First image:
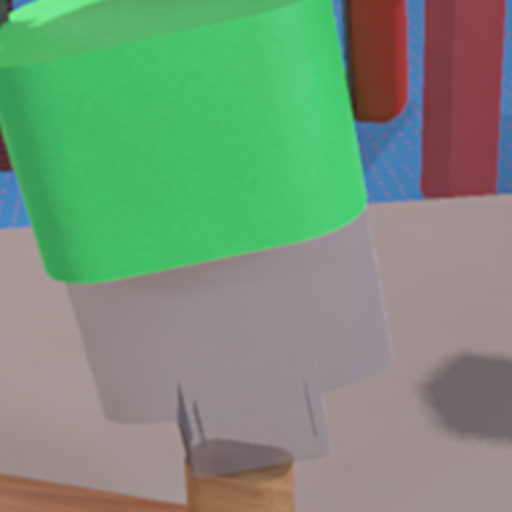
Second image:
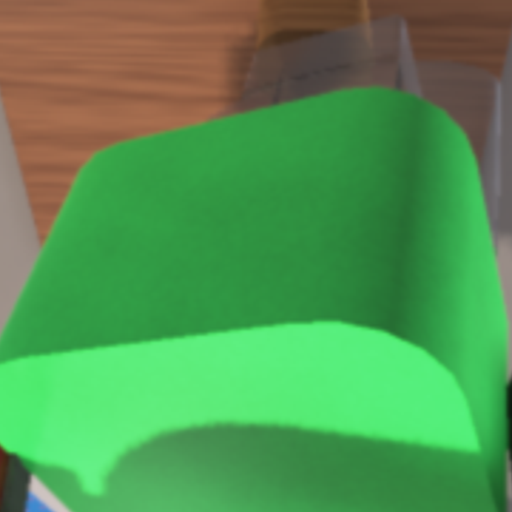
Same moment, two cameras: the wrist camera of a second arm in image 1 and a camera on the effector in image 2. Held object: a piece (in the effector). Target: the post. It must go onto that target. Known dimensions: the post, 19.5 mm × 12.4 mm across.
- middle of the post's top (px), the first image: [238, 459]
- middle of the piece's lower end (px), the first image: [260, 441]
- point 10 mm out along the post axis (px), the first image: [236, 411]
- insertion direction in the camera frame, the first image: [0.05, 0.90, 0.43]
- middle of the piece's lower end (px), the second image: [340, 82]
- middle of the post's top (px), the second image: [314, 67]
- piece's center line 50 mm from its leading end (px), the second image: [293, 302]
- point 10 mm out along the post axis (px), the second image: [315, 99]
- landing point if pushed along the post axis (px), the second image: [339, 68]
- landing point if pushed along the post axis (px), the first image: [260, 463]

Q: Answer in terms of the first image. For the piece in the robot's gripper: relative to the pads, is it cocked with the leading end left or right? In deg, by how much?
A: right, 9 deg

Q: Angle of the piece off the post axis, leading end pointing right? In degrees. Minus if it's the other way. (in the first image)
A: 10

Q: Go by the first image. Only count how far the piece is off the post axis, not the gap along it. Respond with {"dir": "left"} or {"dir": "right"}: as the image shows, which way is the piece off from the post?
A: {"dir": "right"}

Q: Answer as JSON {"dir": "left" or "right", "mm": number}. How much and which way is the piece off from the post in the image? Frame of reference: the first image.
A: {"dir": "right", "mm": 3.9}

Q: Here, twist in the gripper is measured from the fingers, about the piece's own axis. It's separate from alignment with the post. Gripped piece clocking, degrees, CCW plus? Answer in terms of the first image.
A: +21°

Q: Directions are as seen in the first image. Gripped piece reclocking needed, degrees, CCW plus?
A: -21°

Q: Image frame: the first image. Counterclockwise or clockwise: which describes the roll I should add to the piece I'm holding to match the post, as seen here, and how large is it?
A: Clockwise, 21°.

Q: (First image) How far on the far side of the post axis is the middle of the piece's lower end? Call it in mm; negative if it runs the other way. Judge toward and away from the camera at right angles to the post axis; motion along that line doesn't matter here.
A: -1.5

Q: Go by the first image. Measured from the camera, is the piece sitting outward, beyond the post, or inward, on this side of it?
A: Inward

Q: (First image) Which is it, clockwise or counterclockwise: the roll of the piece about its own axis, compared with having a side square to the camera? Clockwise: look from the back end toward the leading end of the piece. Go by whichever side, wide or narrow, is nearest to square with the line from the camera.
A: clockwise

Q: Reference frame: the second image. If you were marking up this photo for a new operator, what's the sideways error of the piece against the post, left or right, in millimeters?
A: Right, 4.2 mm

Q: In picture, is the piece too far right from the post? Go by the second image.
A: Yes

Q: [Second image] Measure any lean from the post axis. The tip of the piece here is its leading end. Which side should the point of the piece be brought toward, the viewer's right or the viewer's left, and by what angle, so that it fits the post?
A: The viewer's left, 9°

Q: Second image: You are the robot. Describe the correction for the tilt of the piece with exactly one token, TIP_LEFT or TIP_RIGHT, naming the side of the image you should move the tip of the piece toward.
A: TIP_LEFT
